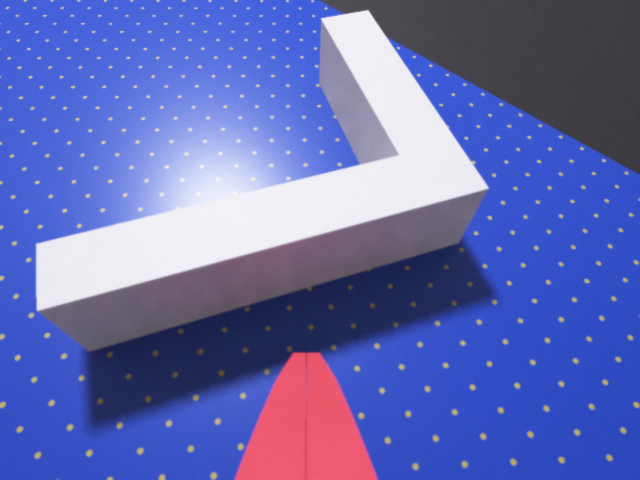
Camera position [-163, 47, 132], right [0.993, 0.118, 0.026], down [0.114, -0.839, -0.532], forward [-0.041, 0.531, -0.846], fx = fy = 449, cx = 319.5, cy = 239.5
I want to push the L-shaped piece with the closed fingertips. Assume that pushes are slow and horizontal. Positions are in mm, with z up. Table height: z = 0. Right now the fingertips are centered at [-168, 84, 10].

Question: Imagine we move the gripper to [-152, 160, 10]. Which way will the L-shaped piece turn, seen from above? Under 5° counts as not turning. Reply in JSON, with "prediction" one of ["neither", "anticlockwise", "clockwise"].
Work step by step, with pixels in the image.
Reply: The push goes from [306, 361] to [379, 161].
In the image, it goes mostly up.
The center of mass is at [320, 185]. Projected to the push's height, it's at [319, 194].
The push's line passes right of the center of mass.
Pushing up, right of the center of mass, turns it counterclockwise.
Answer: {"prediction": "anticlockwise"}
